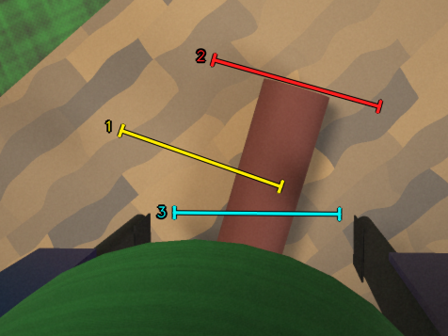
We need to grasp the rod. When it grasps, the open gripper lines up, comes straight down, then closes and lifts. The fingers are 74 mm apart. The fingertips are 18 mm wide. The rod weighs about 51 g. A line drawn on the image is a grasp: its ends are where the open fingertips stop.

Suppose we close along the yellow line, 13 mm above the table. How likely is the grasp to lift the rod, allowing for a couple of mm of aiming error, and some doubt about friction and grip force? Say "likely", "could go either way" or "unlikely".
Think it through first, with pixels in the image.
Open fingertips: (121, 130) and (280, 186)
Way in: a finger hits the rod at (274, 214).
Answer: unlikely
